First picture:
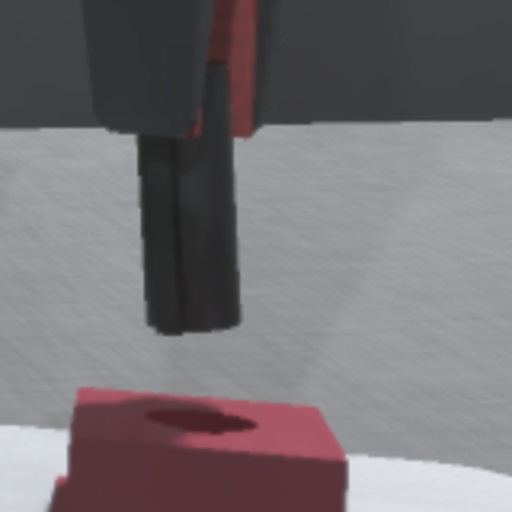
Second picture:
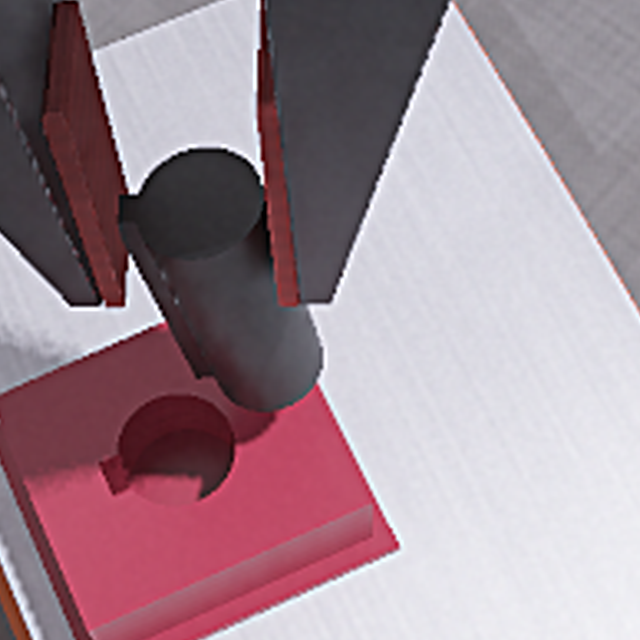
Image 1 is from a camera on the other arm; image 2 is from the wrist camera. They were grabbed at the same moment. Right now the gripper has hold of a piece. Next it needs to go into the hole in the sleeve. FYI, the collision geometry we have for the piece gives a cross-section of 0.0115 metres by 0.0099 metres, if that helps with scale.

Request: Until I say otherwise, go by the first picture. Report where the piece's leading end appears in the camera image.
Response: [193, 321]
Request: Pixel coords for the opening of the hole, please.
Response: [200, 420]
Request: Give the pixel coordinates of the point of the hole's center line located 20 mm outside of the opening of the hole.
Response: [209, 220]
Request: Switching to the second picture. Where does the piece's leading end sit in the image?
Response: [268, 361]
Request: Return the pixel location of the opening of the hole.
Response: [176, 449]
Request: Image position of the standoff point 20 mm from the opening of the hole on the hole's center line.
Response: [148, 363]
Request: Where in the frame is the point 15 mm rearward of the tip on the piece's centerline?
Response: [233, 281]
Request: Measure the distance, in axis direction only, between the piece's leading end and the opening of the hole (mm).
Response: 8.5
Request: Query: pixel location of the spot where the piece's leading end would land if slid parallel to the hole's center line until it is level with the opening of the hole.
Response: [274, 397]
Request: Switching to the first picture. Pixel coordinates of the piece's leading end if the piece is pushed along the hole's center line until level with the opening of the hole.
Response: [189, 401]
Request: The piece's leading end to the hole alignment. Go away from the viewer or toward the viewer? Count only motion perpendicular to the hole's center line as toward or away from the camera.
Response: Toward
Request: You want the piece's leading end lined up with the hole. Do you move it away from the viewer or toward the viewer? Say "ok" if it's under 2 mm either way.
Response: Toward
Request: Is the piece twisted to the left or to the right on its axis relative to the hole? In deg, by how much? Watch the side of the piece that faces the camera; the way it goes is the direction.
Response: 25° left
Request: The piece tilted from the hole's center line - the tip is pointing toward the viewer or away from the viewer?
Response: Away
